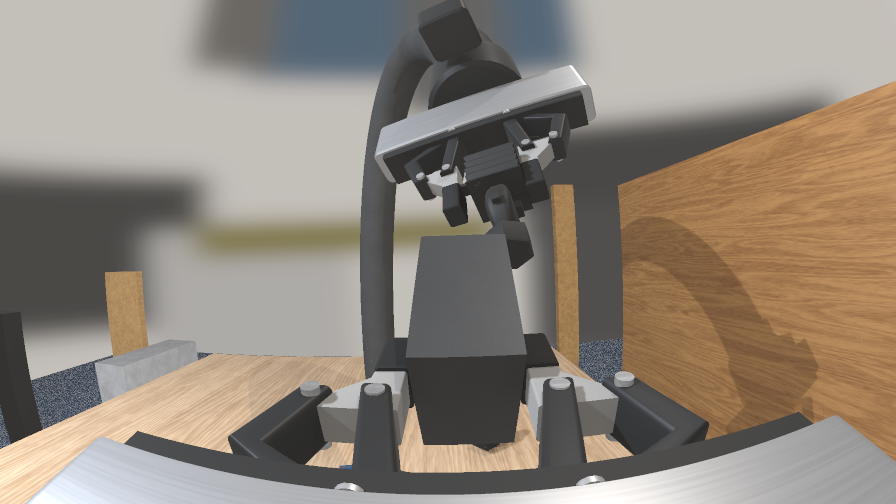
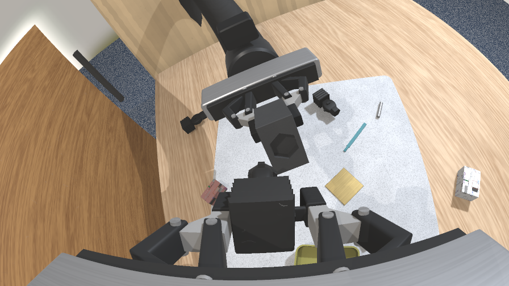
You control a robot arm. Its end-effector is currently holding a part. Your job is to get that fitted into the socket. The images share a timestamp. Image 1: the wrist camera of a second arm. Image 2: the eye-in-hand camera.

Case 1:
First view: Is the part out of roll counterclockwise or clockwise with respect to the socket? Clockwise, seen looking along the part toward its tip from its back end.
Clockwise
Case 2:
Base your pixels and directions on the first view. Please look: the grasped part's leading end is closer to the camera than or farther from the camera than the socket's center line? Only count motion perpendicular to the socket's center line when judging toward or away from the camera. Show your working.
The first view: tip at (511, 254), socket at (463, 284)
The second view: tip at (262, 176), socket at (284, 146)
Let g be the gap along the axis, d the offset away from the first view's camera, and s the offset to the right in the first view
s ≈ 19.3 mm
In the first view it looks 11.4 mm out along the axis: 0.63 g - 0.77 d + 0.08 s = 11.4
In the second view it looks 13.9 mm out along the axis: 0.44 g + 0.89 d - 0.06 s = 13.9
Solving: g = 22.6 mm, d = 5.7 mm
Answer: Farther
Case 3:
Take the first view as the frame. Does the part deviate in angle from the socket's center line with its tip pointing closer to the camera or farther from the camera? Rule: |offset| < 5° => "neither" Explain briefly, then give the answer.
Tip at (511, 254)
50 mm back along its center line: (498, 181)
If it were straight, that would be at (499, 199)
The difference has a component of 19.0 px closer to the camera
At about 1.77 px/mm, that's 19.0 / 1.77 = 10.7 mm
Its back end leans asin(10.7 / 50) = 12° that way, so its tip points farther from the camera
Answer: Farther
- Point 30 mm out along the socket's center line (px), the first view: (462, 238)
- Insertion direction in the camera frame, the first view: [0.00, 0.56, -0.83]
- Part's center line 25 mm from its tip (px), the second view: (262, 192)
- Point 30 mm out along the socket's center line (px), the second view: (291, 166)
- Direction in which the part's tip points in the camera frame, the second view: [0.01, -0.20, 0.98]
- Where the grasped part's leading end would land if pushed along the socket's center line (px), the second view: (261, 160)
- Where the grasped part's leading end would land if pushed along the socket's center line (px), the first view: (517, 290)
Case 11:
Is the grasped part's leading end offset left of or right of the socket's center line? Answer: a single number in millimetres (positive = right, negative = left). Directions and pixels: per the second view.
-18.9
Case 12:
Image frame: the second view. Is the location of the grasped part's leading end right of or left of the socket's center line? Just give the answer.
Left
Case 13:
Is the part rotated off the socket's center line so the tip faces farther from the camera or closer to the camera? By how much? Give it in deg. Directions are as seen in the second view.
12° farther
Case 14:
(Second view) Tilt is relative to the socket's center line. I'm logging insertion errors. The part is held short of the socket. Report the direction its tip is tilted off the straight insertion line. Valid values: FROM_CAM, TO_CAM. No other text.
FROM_CAM
